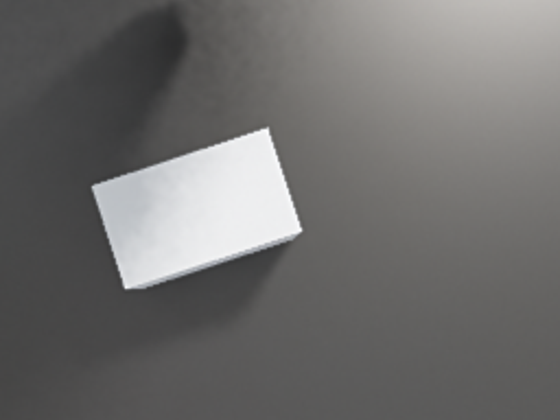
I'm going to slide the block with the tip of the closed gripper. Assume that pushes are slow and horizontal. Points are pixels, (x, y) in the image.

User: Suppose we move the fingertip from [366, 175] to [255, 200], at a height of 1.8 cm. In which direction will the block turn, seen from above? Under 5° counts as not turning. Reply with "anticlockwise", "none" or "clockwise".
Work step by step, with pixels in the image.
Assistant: In the image, it goes mostly left.
The center of mass is at [199, 214].
The push's line passes through the center of mass.
Pushing left, through the center of mass, slides it with almost no turn.
Answer: none
